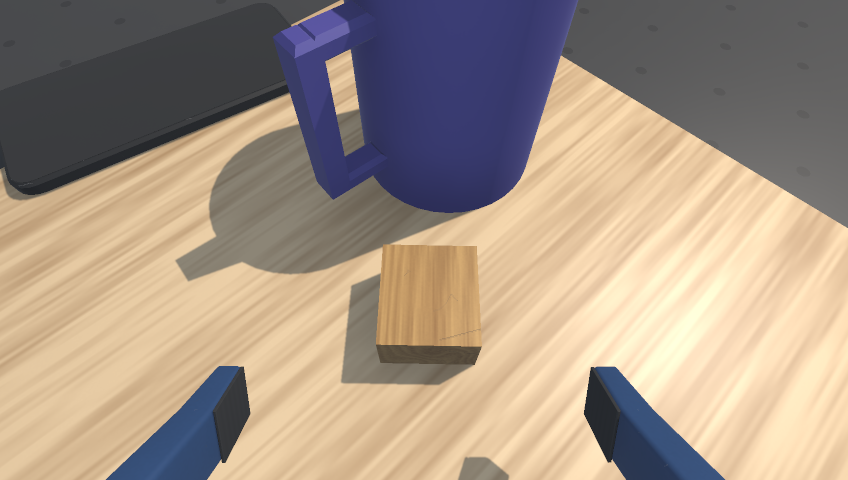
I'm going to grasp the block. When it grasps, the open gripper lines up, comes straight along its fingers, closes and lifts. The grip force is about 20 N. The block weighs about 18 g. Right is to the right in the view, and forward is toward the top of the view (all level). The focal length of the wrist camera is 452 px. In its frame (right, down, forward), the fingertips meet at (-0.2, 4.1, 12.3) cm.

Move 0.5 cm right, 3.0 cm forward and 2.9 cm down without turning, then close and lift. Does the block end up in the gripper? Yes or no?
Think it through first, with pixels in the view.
Open fingertips: (302, 323) and (558, 324)
Their height above the table: 1.4 cm
Way in: clear.
The fingers overlap it by 1.4 cm from their tips.
Width at the pads: 3.4 cm
Once gripped, the pads press on it head-on.
Weight: about 18 g
Center of mass: (428, 304)
The pads can hold that.
Answer: Yes
